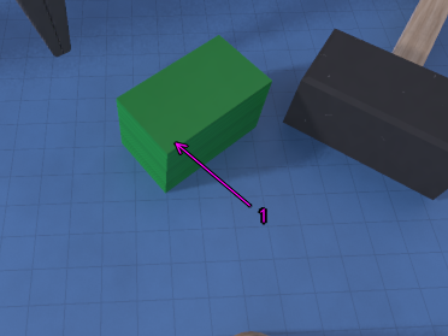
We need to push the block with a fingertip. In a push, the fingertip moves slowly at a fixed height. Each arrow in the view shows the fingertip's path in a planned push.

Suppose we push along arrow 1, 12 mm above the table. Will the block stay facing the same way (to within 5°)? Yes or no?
No
